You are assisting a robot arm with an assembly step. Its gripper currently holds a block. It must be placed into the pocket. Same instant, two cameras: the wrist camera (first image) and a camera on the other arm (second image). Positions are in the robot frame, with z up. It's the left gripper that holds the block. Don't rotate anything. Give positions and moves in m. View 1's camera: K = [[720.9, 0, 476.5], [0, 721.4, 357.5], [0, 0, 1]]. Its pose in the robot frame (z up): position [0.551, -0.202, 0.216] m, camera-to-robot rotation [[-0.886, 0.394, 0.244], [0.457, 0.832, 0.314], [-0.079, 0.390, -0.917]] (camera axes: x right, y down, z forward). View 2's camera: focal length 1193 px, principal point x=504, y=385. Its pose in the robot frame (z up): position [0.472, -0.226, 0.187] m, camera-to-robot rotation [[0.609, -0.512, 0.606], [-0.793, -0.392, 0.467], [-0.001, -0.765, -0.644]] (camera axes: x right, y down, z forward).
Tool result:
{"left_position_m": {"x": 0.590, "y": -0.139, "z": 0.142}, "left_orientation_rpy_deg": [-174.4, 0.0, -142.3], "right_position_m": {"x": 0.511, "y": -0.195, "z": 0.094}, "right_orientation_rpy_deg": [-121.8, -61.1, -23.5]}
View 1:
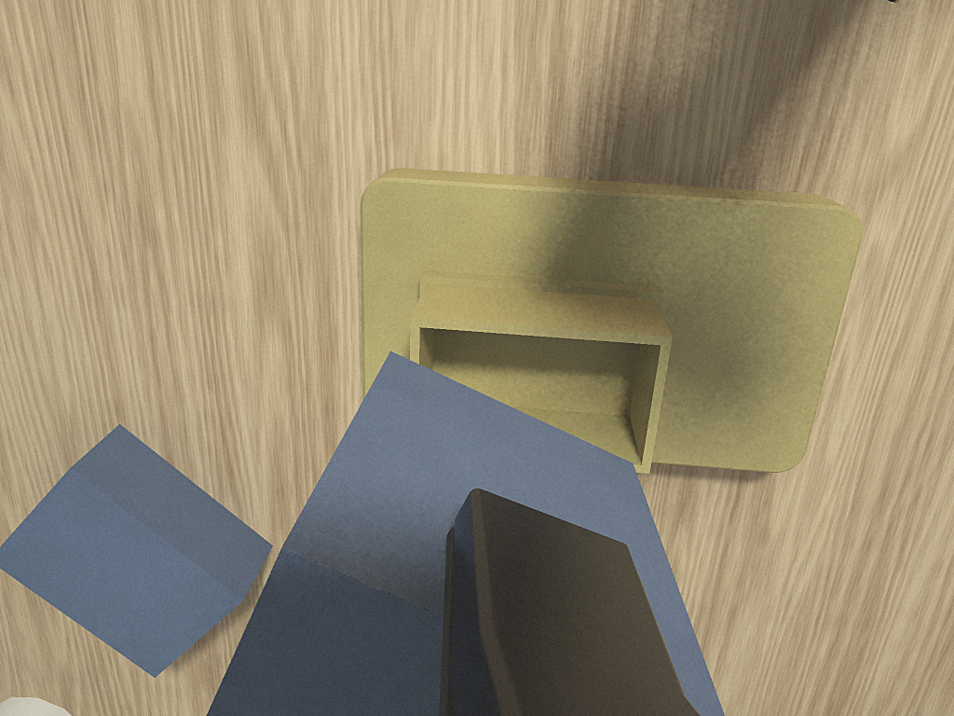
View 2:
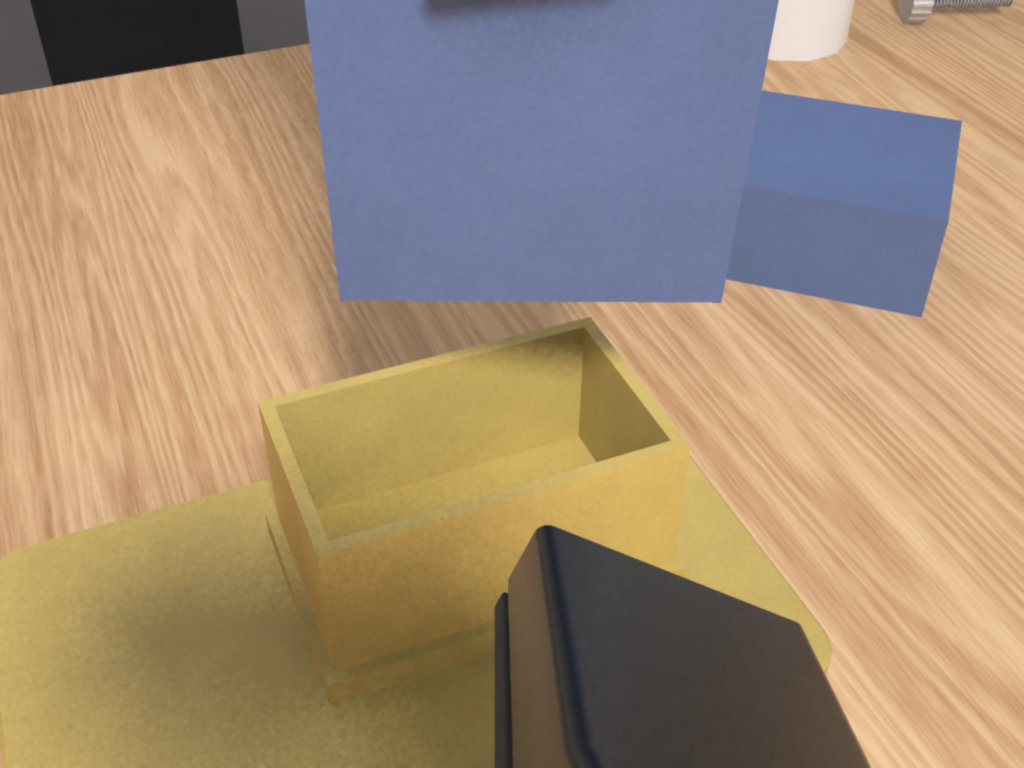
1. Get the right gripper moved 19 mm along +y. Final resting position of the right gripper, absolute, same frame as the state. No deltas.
{"x": 0.511, "y": -0.176, "z": 0.094}
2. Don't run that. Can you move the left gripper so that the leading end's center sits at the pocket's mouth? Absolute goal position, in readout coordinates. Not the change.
{"x": 0.581, "y": -0.134, "z": 0.108}
